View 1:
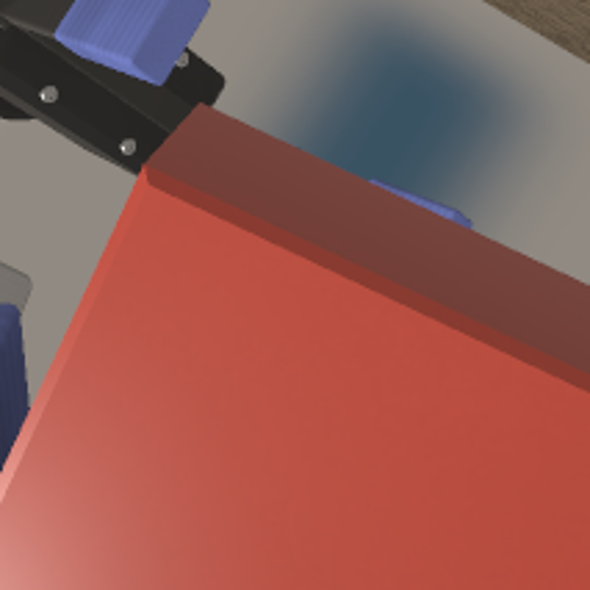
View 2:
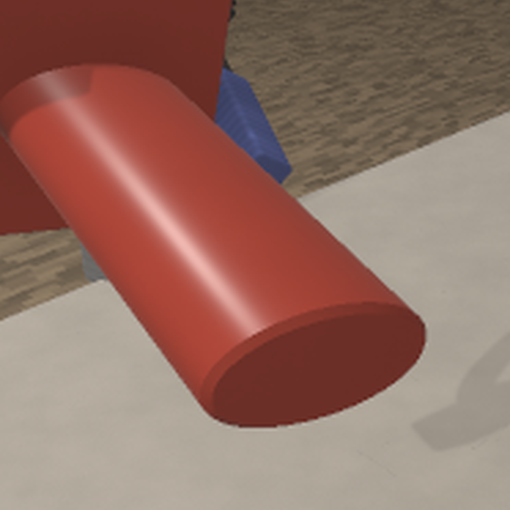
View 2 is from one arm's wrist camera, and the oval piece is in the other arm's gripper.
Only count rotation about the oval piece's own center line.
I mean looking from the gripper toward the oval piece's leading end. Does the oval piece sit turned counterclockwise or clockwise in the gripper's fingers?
Clockwise
